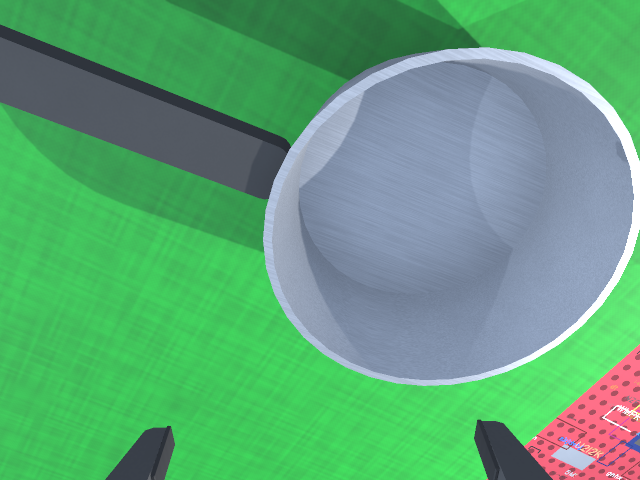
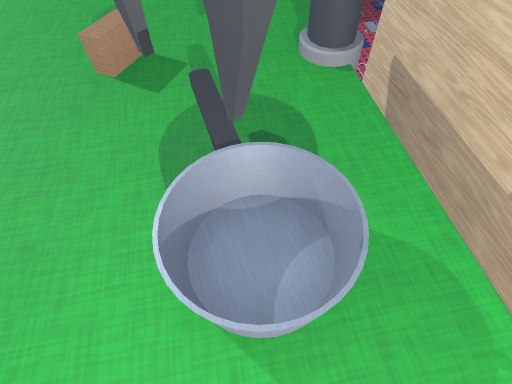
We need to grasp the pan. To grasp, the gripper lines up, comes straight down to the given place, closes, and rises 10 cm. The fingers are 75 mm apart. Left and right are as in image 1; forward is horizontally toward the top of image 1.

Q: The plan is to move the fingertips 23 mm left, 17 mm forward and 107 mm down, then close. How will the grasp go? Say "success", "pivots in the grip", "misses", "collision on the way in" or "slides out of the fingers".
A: pivots in the grip

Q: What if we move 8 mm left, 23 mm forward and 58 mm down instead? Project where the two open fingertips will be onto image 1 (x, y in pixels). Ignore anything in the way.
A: (184, 243) and (411, 239)

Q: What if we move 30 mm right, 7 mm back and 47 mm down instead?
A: (299, 335) and (519, 331)
